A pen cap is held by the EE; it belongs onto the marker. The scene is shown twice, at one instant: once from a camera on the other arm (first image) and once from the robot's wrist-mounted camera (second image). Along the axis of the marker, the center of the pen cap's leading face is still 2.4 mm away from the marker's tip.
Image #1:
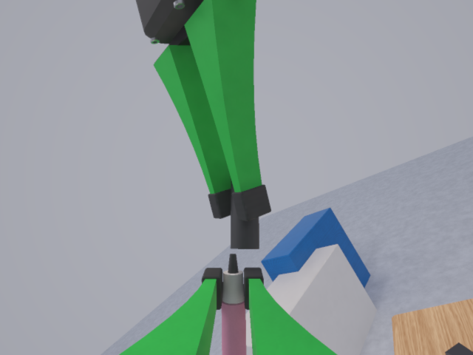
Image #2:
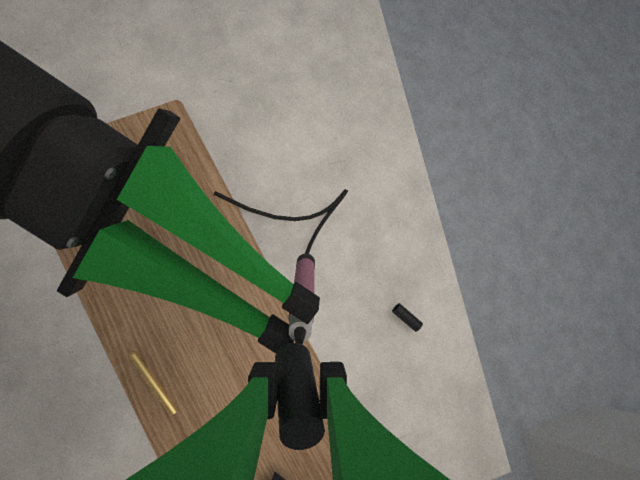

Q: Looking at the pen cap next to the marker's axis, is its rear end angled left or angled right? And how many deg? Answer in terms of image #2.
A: 8° right

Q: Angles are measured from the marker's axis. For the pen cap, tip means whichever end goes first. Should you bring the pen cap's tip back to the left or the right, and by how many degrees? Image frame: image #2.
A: The right, 8°

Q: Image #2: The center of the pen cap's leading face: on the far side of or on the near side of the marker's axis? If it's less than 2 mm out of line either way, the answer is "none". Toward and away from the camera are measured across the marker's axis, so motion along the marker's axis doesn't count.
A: far side

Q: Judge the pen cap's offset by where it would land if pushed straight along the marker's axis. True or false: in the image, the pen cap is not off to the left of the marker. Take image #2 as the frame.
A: False

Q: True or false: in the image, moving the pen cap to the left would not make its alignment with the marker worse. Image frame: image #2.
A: False

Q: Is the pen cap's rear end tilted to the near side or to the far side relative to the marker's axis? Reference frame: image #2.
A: far side

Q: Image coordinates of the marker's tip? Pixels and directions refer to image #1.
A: [232, 254]

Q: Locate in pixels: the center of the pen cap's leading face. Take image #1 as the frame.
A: [244, 249]

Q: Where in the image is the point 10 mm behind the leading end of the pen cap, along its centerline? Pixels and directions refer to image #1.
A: [244, 229]

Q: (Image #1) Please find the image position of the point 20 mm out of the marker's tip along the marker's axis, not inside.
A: [232, 215]

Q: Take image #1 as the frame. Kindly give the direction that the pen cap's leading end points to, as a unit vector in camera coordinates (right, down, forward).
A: [-0.01, 0.97, -0.24]

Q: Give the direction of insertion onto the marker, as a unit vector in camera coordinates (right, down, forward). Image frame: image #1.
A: [0.01, 1.00, -0.06]

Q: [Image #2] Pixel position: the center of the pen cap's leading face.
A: [292, 357]

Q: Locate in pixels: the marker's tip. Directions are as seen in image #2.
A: [299, 342]

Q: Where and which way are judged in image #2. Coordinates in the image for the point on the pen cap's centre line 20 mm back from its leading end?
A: [296, 390]

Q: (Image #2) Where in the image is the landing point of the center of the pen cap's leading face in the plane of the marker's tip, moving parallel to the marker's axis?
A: [293, 354]

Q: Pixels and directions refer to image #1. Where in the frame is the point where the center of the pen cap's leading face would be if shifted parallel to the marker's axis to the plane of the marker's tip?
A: [244, 253]

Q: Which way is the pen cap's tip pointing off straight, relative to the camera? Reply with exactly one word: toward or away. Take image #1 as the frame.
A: toward

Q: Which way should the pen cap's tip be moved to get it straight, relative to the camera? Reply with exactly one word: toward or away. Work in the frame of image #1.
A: away
